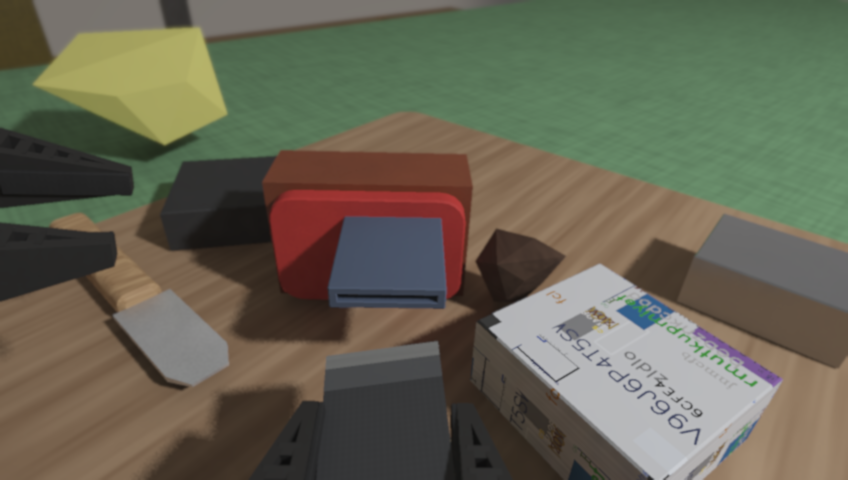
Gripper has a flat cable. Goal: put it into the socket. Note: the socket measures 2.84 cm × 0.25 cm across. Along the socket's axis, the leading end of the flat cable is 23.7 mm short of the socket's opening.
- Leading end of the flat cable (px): (382, 350)
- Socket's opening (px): (387, 298)
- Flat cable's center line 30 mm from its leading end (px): (385, 472)
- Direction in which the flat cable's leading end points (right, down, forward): [-0.08, -0.63, 0.78]
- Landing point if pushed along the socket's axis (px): (387, 288)

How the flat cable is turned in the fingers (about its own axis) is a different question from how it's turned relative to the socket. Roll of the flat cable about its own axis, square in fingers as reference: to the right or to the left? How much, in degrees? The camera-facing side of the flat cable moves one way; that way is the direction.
Left, 8 degrees

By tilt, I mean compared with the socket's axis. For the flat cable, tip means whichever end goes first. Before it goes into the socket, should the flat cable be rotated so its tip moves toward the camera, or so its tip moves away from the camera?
It should be rotated so its tip moves away from the camera.

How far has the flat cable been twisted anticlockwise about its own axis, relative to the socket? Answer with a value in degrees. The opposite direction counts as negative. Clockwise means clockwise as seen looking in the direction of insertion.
8

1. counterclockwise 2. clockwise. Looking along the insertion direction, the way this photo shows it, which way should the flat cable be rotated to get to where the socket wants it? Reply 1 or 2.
2

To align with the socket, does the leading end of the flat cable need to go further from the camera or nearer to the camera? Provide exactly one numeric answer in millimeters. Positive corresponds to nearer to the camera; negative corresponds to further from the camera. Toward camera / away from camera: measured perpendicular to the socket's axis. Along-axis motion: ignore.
-3.8

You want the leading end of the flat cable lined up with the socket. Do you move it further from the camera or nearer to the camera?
Further

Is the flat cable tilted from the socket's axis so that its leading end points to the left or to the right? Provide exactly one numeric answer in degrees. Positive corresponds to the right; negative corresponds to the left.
-5

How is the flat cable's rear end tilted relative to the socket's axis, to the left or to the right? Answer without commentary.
Right
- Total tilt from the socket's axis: 7 degrees
